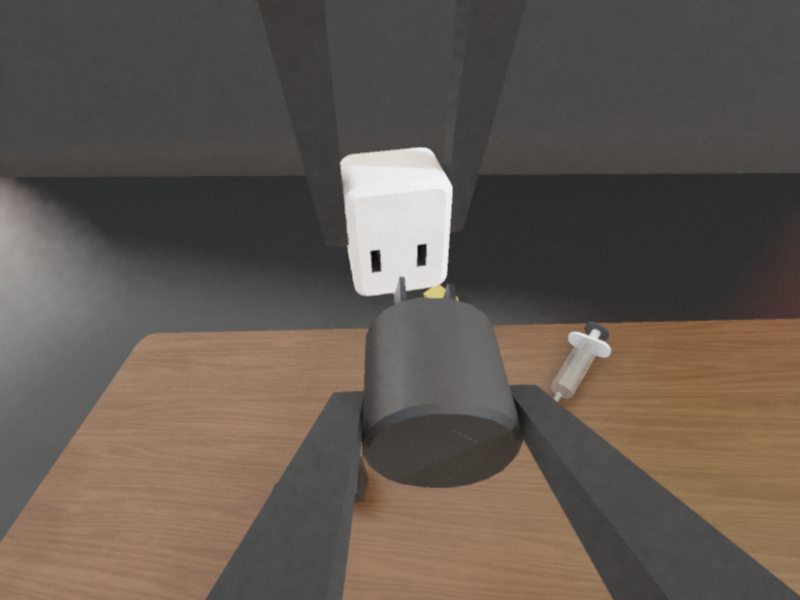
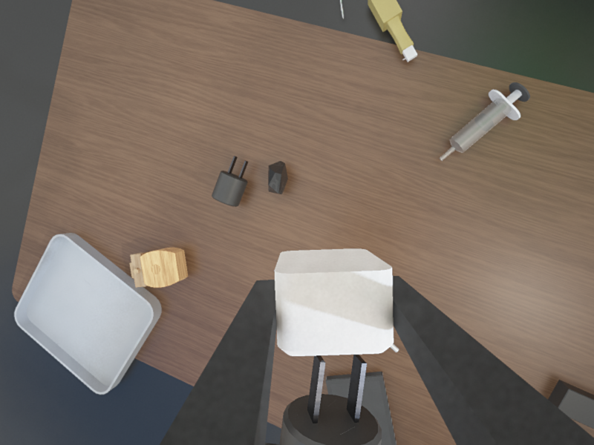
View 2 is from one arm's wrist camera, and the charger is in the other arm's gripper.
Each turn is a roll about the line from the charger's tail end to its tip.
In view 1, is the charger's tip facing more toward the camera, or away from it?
Away
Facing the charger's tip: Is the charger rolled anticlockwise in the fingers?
Yes
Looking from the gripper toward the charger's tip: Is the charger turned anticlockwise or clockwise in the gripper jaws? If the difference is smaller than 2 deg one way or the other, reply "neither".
Clockwise
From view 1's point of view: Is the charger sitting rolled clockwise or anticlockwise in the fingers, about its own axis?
Clockwise
